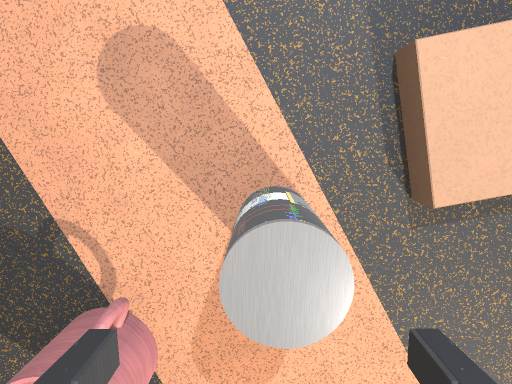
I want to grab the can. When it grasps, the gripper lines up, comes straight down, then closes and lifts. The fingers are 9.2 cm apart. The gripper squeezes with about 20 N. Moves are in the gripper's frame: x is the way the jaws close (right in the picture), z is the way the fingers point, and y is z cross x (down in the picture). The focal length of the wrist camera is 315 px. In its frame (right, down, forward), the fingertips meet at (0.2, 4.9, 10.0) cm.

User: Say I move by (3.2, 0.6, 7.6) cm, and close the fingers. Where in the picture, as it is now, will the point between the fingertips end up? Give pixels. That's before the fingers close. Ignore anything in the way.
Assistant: (318, 269)

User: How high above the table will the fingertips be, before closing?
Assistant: 9.9 cm

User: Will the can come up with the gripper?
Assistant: No.

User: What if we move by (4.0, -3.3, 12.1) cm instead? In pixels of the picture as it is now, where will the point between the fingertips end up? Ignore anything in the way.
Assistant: (320, 188)

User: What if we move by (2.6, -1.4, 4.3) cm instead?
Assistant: (318, 255)

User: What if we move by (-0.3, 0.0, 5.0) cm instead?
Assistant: (256, 279)

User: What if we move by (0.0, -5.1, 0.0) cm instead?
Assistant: (260, 187)

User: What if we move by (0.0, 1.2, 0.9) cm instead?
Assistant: (262, 359)

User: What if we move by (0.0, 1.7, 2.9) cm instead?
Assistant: (262, 338)

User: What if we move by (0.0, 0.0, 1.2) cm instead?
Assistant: (262, 325)
